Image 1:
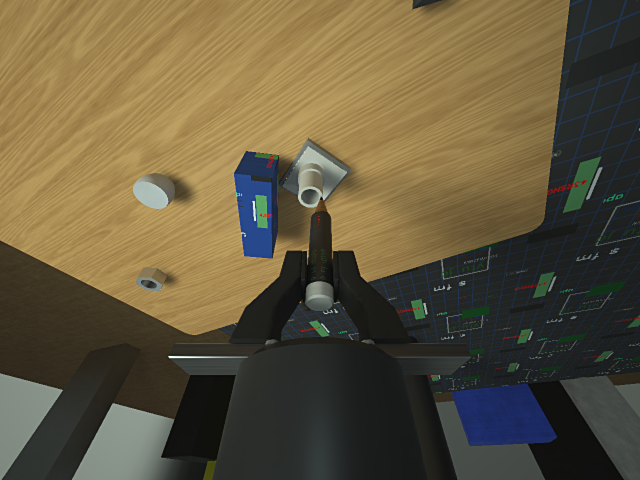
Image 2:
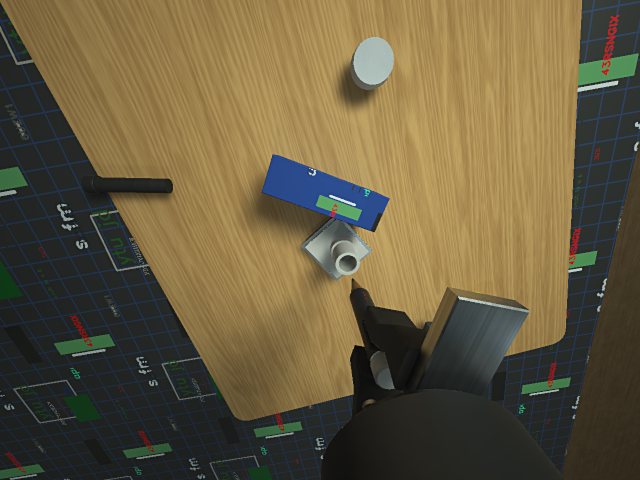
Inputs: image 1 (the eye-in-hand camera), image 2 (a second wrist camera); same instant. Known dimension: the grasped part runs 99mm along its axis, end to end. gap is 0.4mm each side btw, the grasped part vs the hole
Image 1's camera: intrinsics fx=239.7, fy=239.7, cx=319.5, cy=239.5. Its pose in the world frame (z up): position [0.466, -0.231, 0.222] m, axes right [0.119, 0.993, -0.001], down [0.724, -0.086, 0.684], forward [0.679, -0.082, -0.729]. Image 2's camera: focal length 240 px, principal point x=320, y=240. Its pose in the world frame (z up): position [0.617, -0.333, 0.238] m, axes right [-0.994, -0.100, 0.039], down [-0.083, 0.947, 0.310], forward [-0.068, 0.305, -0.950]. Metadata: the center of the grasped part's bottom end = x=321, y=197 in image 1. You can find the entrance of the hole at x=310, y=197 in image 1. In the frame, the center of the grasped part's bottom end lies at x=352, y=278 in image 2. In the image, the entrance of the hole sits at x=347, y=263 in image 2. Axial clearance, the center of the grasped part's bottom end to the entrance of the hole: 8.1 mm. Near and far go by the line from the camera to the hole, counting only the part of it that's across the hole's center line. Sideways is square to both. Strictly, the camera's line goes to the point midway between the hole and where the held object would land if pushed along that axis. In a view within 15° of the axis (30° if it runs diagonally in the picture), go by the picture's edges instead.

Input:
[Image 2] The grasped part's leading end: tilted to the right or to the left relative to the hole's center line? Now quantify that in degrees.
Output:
Left, 1°
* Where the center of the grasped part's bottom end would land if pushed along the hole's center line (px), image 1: x=321, y=191
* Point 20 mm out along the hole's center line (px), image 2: x=351, y=274
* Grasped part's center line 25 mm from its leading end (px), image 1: x=321, y=215
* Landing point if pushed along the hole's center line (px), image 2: x=351, y=274
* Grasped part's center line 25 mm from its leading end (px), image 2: x=358, y=294
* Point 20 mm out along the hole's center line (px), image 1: x=309, y=211
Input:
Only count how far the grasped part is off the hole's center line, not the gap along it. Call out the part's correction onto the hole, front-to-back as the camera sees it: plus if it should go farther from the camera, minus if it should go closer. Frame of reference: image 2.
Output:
-10.8 mm
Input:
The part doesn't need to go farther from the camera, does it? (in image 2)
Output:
No, it doesn't.
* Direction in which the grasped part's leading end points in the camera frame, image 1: [0.02, -0.68, 0.73]
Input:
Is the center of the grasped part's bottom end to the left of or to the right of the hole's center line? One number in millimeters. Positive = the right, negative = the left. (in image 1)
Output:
9.1
